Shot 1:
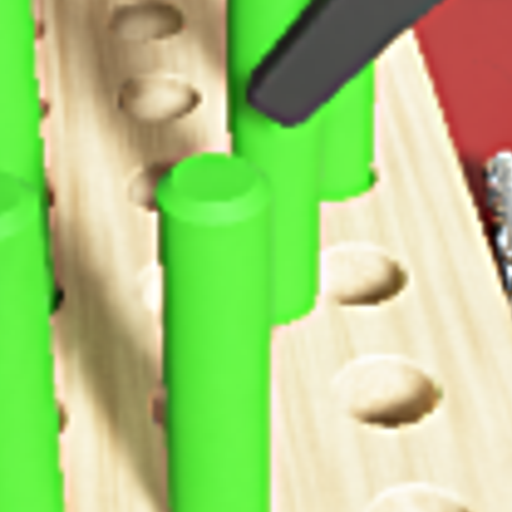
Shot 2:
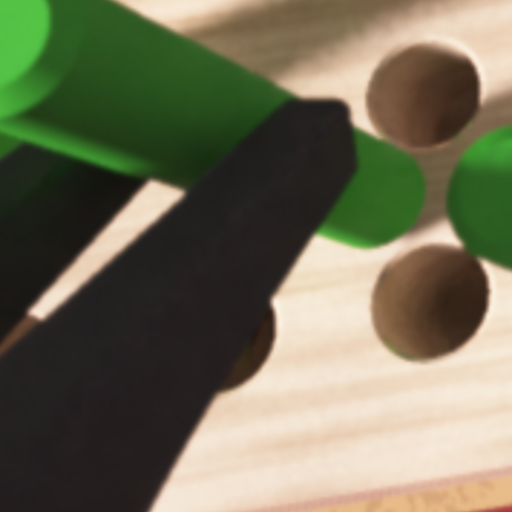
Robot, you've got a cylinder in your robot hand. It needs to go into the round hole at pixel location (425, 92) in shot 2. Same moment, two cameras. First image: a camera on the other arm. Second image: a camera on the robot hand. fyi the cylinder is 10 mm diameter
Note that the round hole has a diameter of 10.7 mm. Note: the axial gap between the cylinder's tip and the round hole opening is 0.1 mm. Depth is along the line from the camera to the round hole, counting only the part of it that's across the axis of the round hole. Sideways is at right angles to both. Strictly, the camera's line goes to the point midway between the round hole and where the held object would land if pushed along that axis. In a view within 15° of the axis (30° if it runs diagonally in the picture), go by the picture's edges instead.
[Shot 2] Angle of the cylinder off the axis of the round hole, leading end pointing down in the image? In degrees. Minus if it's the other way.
0
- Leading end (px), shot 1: (274, 305)
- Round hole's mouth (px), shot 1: (185, 286)
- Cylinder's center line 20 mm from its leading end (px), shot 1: (274, 161)
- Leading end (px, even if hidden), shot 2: (378, 198)
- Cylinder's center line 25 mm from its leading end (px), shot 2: (267, 151)
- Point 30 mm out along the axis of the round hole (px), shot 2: (302, 13)
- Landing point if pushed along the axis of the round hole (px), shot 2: (378, 198)
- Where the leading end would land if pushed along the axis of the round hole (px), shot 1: (274, 306)
